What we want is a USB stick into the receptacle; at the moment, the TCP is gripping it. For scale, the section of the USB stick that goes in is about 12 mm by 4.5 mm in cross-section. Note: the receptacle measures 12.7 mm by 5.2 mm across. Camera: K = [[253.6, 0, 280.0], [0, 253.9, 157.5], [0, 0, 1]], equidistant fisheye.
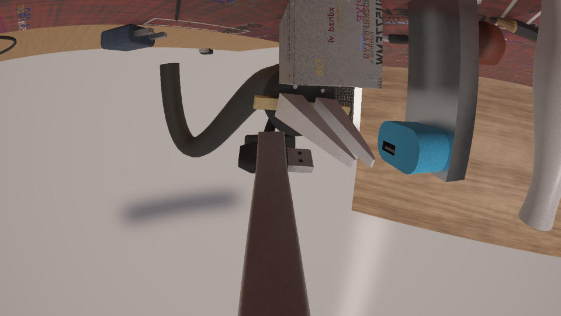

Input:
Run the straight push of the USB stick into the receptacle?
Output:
Not yet. Tilt the USB stick's back end 6 degrees down in the image, pivoting on its tip. Twist it 27 degrees counterclockwise, as seen from its back end. Shift the USB stick 5.3 mm up in the image and 2.8 mm toward the camera. Then slide it straight in.

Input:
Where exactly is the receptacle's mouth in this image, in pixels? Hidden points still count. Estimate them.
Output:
(388, 147)

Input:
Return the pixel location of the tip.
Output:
(311, 161)

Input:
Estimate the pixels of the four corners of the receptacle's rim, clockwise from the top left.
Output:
(383, 139), (395, 146), (394, 156), (382, 149)

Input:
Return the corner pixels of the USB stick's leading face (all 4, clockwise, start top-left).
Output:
(310, 149), (313, 166), (311, 173), (308, 155)

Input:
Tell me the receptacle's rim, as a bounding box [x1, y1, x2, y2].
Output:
[382, 139, 395, 156]

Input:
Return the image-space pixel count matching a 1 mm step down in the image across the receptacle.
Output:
1.9

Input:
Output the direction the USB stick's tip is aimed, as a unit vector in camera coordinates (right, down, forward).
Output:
[0.99, 0.07, 0.11]

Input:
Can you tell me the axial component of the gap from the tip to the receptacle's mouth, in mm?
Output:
41.1 mm

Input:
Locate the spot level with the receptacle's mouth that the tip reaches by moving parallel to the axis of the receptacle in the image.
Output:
(386, 158)

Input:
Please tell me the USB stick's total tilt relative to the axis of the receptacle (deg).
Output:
6 degrees
